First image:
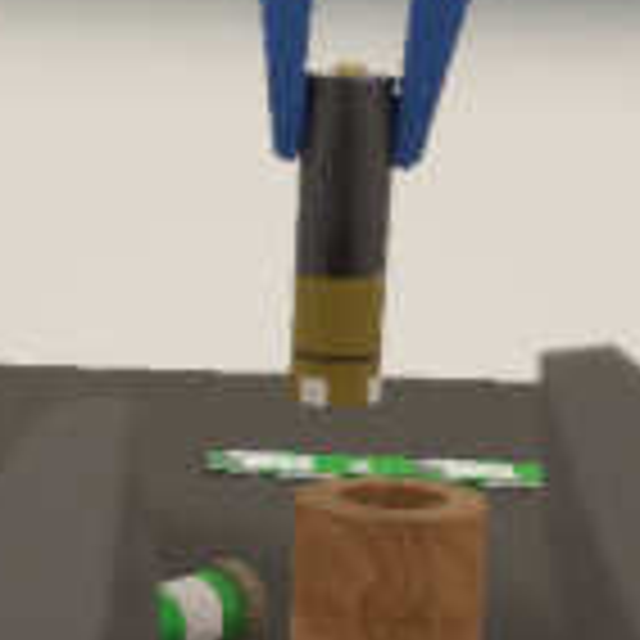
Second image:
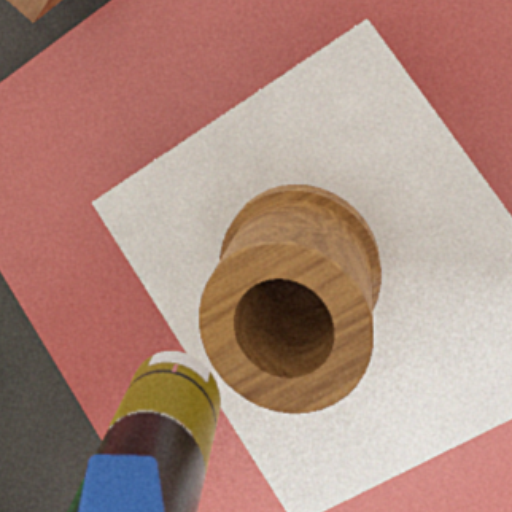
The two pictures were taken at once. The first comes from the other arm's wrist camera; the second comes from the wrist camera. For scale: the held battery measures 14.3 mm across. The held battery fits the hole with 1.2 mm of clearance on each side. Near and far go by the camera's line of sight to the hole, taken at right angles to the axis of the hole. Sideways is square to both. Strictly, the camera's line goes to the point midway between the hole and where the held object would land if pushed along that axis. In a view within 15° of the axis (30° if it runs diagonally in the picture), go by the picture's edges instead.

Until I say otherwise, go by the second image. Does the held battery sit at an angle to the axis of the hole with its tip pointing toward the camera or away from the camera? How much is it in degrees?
1.5 degrees away

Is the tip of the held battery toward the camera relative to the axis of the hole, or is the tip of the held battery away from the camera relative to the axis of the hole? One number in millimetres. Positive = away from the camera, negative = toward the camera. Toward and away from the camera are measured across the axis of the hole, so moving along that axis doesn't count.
12.8

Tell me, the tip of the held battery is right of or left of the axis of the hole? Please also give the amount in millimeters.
11.8 mm left

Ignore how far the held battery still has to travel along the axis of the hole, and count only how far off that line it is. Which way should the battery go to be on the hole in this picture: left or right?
right

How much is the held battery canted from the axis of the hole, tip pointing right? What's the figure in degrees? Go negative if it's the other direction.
-3.6

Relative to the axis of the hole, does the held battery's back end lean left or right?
right
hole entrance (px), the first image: (392, 496)
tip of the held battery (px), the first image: (333, 397)
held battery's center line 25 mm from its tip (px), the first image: (342, 239)
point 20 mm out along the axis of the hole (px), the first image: (399, 365)
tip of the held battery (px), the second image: (175, 395)
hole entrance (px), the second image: (283, 328)
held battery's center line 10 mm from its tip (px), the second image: (164, 427)
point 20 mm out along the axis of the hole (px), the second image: (269, 380)
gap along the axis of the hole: 12.1 mm
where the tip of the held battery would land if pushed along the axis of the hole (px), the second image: (191, 363)
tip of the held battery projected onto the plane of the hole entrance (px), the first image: (330, 473)
